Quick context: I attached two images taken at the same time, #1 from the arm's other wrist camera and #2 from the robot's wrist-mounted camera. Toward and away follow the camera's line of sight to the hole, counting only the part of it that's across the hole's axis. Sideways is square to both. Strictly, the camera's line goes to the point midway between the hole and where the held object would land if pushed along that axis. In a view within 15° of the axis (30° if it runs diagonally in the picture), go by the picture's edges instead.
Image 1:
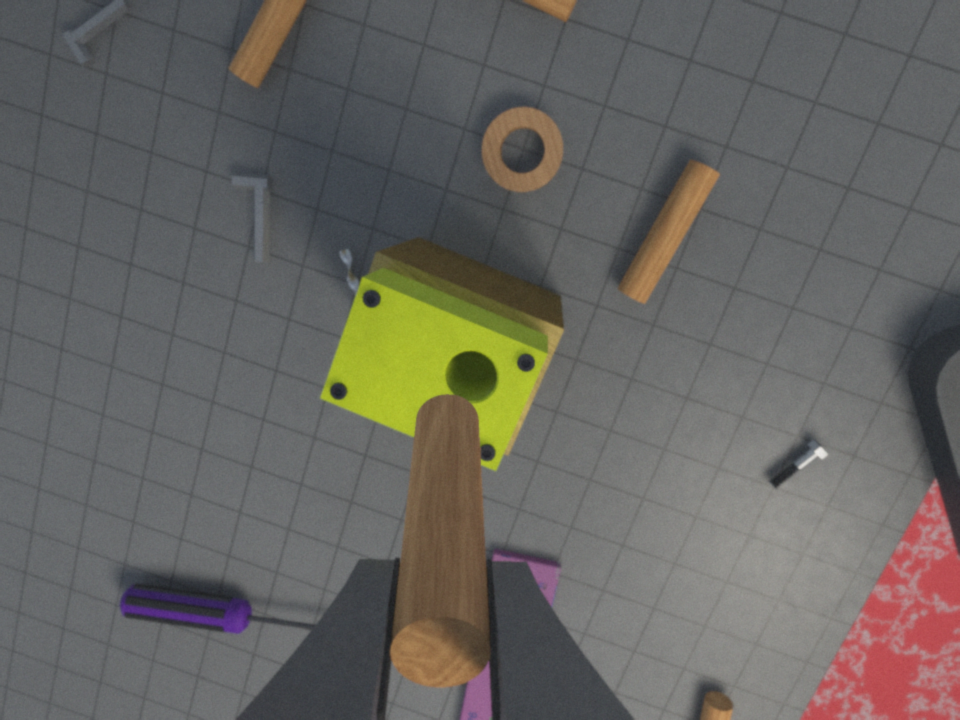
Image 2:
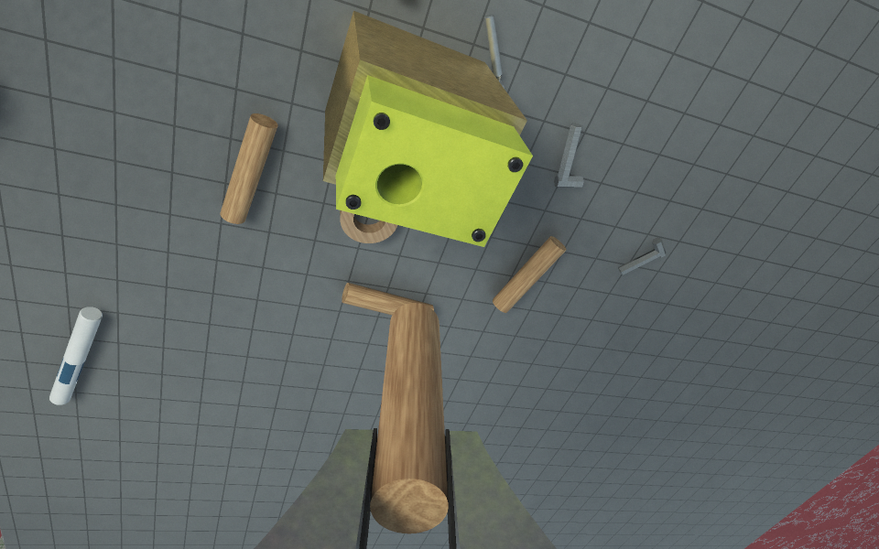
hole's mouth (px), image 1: (470, 376)
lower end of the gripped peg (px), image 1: (447, 421)
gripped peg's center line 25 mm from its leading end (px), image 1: (445, 485)
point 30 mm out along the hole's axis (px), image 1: (459, 403)
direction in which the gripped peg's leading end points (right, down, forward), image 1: [-0.03, -0.44, 0.90]
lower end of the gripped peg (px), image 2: (414, 324)
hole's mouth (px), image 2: (399, 185)
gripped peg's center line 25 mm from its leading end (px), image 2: (413, 375)
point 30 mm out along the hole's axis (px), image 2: (408, 226)
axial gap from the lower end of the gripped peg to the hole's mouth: 71 mm
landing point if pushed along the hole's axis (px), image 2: (394, 204)
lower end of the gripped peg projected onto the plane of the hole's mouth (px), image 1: (478, 352)
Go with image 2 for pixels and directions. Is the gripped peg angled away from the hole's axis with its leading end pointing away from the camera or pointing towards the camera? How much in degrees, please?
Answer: 13 degrees away
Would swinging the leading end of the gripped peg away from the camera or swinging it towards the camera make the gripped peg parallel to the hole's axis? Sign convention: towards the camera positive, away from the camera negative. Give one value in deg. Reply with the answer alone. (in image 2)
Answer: +13
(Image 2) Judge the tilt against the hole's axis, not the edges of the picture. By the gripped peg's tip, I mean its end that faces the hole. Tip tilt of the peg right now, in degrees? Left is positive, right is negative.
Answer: -6°
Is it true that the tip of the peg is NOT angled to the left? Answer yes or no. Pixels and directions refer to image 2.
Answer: yes
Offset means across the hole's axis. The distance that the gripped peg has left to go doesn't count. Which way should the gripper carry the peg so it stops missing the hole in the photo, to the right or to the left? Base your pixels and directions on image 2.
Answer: It should carry it to the right.
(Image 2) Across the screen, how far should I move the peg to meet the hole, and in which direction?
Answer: 4 mm to the right
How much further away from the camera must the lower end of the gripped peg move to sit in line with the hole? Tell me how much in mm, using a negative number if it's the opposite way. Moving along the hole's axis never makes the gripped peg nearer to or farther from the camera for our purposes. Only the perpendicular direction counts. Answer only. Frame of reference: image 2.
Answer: -8
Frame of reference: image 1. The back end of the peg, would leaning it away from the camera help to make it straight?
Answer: No
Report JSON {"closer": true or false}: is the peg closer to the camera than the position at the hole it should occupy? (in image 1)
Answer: {"closer": true}
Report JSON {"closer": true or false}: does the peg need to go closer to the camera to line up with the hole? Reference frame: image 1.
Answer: {"closer": false}
